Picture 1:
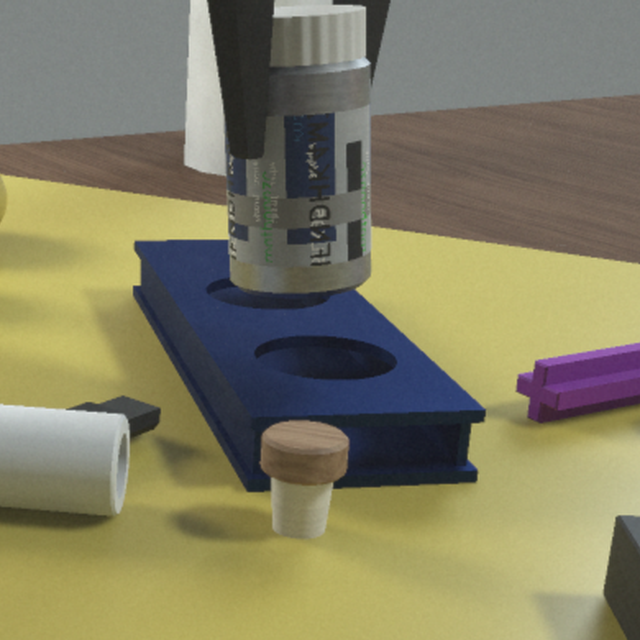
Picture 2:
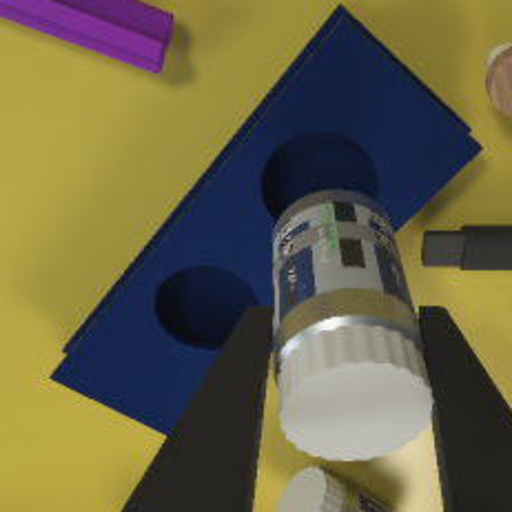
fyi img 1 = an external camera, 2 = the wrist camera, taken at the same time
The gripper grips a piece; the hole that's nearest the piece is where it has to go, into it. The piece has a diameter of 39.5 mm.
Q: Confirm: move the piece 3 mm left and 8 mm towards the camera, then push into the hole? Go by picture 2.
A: No. Tilt the piece's rear end 5 deg towards the camera, pivoting on its leading end. Then make that move, and guide it straight in.
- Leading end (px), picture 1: (300, 282)
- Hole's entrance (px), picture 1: (325, 356)
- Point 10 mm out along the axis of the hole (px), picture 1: (328, 323)
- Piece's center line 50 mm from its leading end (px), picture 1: (296, 100)
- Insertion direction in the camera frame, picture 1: [-0.04, 0.92, 0.40]
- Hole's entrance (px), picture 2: (319, 188)
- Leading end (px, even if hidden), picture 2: (332, 239)
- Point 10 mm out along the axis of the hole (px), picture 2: (320, 201)
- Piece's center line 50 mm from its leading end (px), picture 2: (347, 347)
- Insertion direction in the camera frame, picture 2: [-0.05, -0.59, 0.80]
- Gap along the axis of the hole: 21 mm
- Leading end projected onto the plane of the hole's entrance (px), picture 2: (330, 208)
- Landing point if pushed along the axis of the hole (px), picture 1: (295, 353)
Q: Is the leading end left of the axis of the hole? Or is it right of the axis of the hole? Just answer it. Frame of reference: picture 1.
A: Left
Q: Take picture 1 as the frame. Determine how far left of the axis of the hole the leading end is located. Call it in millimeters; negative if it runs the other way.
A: 9
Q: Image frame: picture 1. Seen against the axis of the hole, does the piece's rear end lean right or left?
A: Left
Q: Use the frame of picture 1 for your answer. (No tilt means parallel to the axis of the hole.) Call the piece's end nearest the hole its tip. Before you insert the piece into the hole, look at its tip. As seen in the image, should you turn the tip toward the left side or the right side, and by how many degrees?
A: The left side, 5 degrees
